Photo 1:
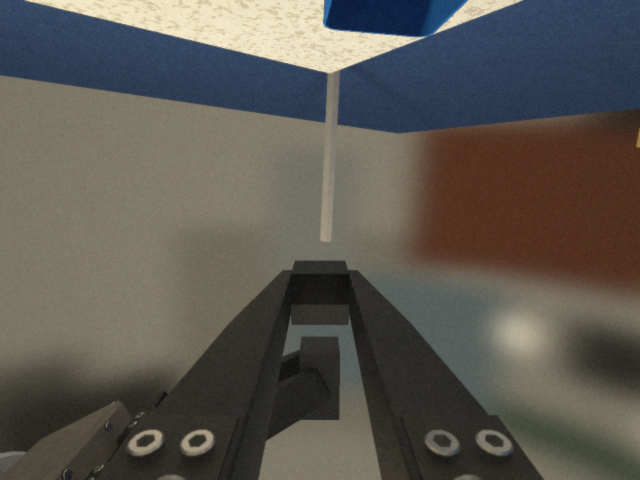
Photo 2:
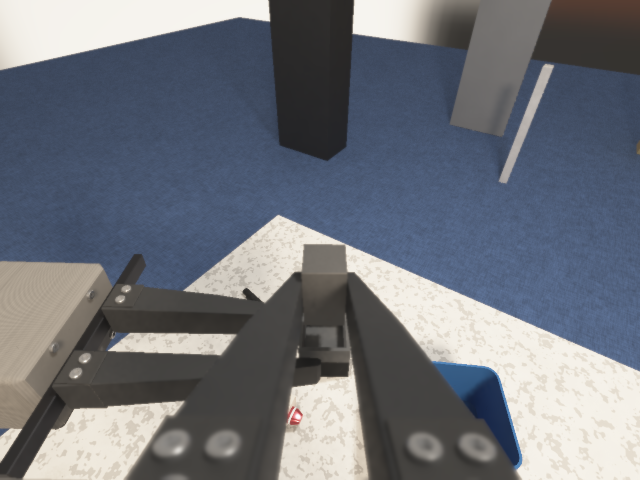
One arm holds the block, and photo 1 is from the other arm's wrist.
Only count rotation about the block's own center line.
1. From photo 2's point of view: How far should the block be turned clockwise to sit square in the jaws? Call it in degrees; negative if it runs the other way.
0.0
